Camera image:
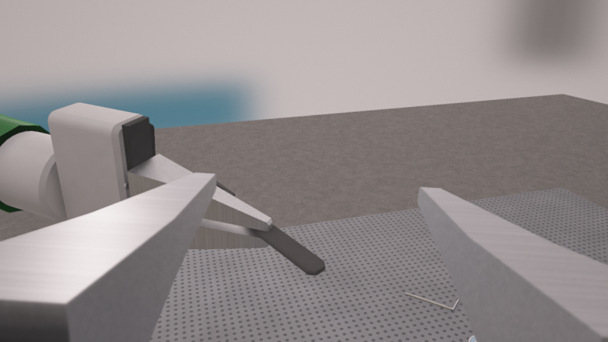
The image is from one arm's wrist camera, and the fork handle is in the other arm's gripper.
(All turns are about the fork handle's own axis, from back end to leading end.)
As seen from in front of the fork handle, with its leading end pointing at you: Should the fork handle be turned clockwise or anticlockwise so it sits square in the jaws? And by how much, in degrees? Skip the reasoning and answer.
clockwise, 8.1 degrees
